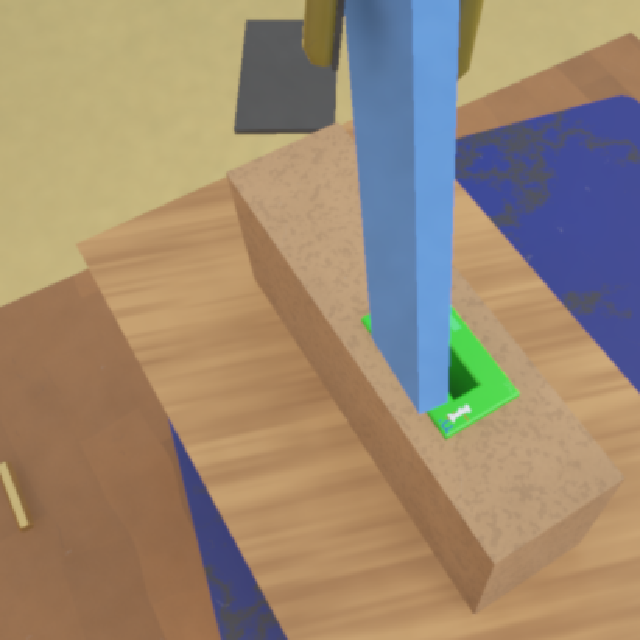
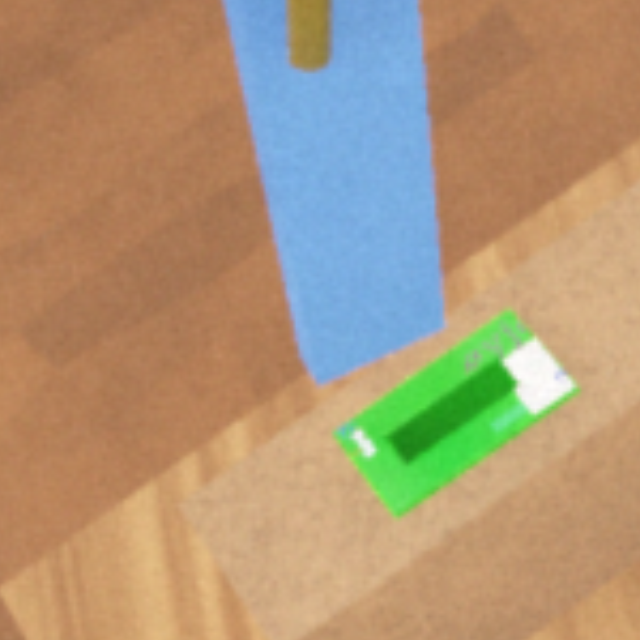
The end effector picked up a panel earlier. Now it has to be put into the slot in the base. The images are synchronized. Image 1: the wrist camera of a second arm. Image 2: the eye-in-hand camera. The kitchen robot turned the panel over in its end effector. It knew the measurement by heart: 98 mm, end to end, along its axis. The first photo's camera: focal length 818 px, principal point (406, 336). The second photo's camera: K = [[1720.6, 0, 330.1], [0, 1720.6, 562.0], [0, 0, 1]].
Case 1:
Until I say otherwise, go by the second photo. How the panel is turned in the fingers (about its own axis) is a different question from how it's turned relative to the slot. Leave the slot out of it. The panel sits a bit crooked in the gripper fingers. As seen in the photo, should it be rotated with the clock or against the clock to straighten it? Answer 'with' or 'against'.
with

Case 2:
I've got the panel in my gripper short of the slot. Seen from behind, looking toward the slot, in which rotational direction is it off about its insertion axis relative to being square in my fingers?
Counter-clockwise

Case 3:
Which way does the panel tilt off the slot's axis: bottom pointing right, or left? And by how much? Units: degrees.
Left, 10°

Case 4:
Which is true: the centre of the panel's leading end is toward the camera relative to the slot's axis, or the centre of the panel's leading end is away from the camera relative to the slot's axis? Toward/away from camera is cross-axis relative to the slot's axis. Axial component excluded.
Away

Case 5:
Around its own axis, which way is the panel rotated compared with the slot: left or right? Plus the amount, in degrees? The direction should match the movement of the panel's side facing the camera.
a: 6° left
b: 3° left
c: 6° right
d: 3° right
a
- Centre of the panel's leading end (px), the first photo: (408, 369)
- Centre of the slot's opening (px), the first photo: (438, 353)
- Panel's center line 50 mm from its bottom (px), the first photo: (401, 153)
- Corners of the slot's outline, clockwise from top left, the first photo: (399, 324), (423, 311), (479, 384), (454, 399)
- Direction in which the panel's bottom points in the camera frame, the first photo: [0.02, 0.64, 0.77]
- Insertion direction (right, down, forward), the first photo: [-0.01, 0.50, 0.87]
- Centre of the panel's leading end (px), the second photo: (373, 343)
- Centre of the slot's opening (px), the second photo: (452, 408)
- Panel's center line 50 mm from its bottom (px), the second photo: (336, 100)
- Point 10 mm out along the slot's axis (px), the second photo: (437, 373)
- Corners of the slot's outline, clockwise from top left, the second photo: (383, 434), (498, 354), (522, 382), (406, 463)
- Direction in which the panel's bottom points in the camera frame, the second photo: [0.11, 0.45, 0.88]
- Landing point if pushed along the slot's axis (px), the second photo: (391, 379)
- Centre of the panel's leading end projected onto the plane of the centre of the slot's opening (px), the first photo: (407, 394)

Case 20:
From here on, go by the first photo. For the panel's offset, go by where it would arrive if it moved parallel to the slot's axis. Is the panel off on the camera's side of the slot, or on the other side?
the camera's side
